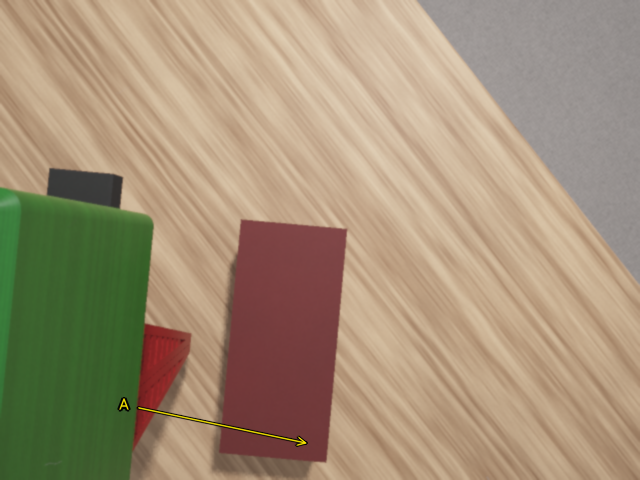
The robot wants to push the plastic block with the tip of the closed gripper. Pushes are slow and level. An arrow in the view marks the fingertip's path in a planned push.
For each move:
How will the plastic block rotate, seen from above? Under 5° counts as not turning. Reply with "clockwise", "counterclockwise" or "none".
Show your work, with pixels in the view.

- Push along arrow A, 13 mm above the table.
Center of mass: [286, 331]
Path: [138, 407] to [305, 442]
Looking along the push, its line passes 50 mm right of the center of mass.
Pushing on the right turns it counterclockwise.
Answer: counterclockwise
